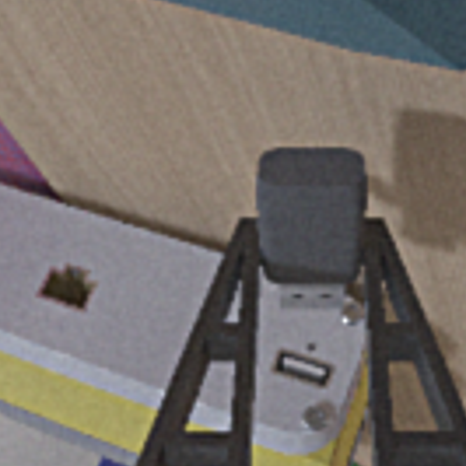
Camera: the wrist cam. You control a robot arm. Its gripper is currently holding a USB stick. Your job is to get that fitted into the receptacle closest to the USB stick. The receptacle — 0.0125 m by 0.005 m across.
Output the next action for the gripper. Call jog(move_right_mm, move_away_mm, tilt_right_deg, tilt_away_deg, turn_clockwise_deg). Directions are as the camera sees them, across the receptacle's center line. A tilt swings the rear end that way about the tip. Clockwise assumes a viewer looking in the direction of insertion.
jog(-2.3, 1.2, 0, -3, 19)
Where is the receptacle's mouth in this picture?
(302, 368)
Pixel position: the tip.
(311, 299)
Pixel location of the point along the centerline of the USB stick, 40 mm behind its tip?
(311, 174)
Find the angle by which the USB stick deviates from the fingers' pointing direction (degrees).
74°
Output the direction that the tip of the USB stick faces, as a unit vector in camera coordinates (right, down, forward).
[0.00, 0.52, 0.85]
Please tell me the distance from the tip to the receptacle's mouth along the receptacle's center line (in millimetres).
41 mm
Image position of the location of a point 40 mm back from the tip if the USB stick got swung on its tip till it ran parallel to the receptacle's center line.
(310, 186)
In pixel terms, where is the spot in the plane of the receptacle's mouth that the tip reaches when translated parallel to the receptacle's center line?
(312, 373)
